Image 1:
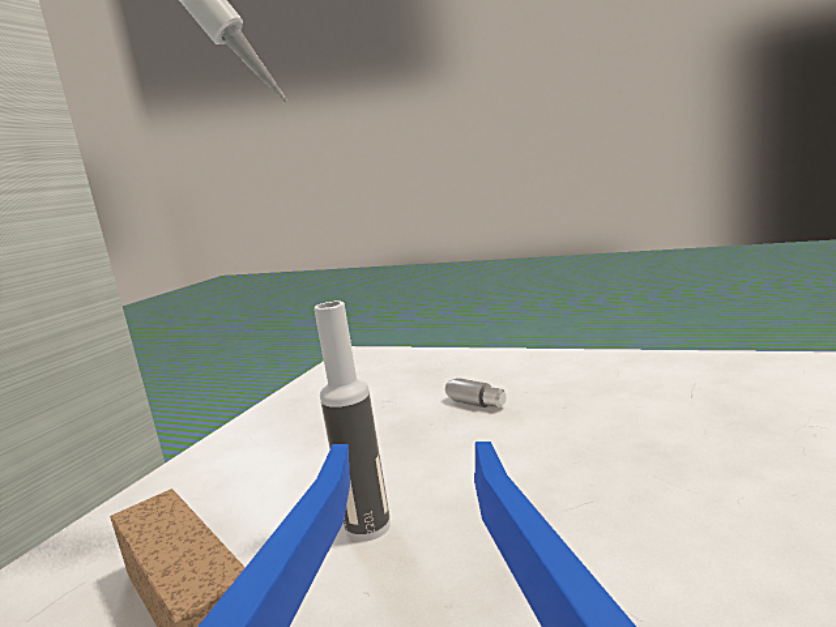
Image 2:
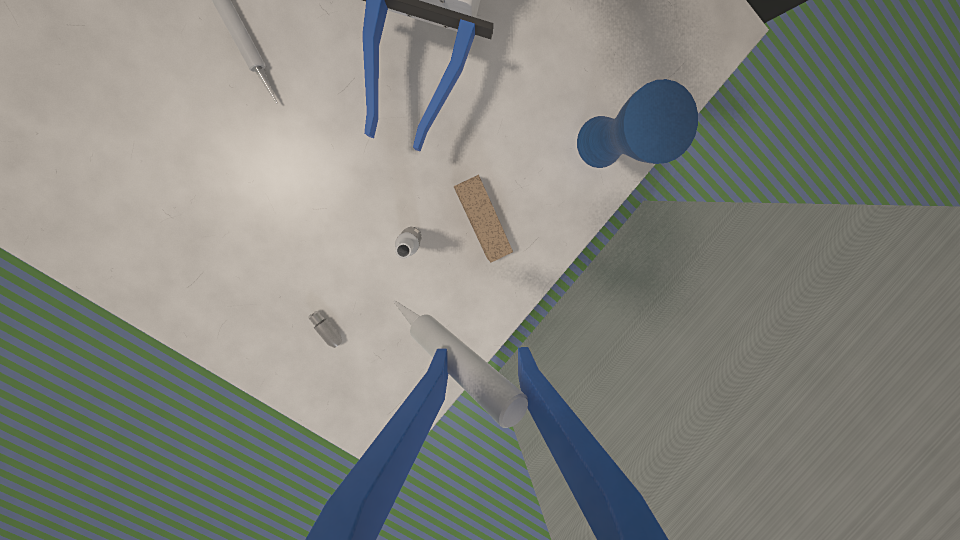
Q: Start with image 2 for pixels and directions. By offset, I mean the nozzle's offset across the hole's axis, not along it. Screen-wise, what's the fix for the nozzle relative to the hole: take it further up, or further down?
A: Take it further up on the screen.
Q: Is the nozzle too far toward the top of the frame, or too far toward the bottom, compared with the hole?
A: Too far toward the bottom
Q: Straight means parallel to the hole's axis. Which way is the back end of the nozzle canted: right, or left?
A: It's canted right.
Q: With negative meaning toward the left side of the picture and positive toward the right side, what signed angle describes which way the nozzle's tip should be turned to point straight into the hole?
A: +30°
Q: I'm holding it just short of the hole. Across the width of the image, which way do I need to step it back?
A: To the left.
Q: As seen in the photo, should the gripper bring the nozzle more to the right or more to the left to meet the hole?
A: It should bring it more to the left.
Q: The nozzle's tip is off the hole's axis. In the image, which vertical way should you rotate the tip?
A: Down
